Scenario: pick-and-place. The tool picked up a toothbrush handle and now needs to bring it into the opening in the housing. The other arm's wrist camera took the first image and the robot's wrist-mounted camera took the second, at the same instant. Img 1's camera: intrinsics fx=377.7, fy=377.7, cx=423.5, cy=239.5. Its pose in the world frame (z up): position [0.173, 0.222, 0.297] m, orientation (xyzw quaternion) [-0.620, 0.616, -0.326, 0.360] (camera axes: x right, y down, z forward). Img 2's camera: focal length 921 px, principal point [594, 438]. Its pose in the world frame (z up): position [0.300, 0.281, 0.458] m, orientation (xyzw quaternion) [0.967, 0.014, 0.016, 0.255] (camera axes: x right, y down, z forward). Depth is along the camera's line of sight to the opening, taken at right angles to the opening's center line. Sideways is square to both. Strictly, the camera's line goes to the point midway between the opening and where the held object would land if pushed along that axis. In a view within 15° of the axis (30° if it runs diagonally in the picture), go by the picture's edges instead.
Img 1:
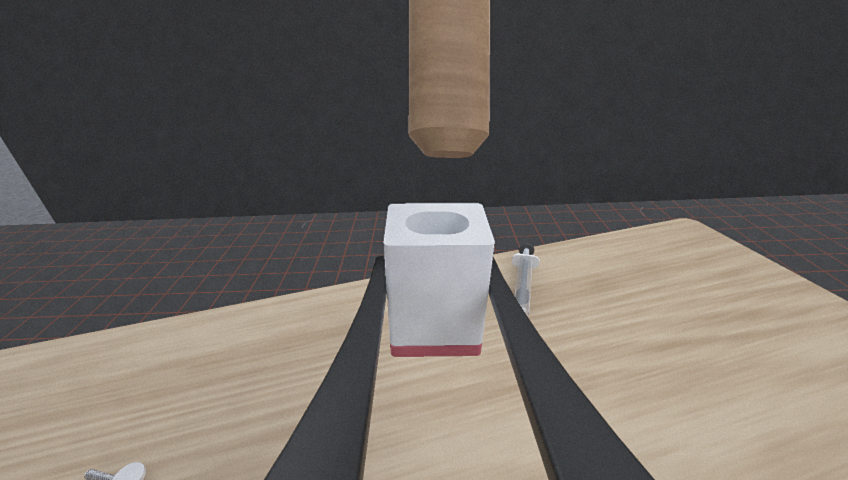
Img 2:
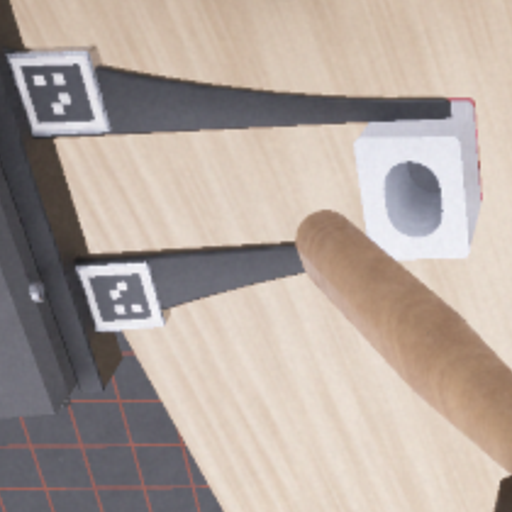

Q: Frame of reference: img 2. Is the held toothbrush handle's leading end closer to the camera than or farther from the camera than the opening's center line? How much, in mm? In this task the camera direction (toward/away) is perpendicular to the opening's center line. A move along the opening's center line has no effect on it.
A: 9.5 mm farther
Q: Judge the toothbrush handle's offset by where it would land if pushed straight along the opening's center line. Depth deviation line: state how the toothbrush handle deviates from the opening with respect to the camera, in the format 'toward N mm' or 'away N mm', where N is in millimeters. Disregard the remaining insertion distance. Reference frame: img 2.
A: away 9.5 mm
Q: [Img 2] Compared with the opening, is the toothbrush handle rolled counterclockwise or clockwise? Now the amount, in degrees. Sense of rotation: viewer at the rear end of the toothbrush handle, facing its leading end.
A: 9° counterclockwise
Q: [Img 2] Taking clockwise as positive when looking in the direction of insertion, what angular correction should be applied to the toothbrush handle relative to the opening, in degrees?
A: 9°
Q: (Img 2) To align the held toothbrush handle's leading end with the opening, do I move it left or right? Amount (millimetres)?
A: 12.1 mm right
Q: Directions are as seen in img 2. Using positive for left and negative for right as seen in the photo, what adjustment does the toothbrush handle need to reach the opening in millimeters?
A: -12.1 mm
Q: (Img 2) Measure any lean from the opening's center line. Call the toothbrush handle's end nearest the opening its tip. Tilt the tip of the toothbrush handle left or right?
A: Right
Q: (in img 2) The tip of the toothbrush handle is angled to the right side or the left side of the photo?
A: It is angled to the left side.
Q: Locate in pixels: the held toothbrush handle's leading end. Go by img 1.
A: [448, 154]
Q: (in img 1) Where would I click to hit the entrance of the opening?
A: [437, 222]
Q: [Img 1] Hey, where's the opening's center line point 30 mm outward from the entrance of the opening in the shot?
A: [440, 111]
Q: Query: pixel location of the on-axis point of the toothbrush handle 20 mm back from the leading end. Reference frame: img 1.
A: [449, 57]
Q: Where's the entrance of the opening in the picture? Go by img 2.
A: [413, 200]
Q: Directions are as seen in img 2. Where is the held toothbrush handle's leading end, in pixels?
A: [323, 243]
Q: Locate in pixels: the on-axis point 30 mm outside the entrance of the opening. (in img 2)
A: [392, 246]
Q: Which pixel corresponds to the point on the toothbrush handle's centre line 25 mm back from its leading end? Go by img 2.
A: [364, 283]
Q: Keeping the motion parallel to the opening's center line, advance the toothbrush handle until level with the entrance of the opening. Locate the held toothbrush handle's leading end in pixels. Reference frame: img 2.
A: [347, 206]
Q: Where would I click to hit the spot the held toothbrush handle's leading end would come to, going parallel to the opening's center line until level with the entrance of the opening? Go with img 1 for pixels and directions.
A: [444, 253]
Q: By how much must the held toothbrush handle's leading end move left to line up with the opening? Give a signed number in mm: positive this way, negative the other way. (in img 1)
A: 2.2
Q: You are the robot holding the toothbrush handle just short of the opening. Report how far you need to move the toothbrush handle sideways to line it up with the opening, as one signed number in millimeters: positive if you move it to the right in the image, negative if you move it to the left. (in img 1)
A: -2.2 mm
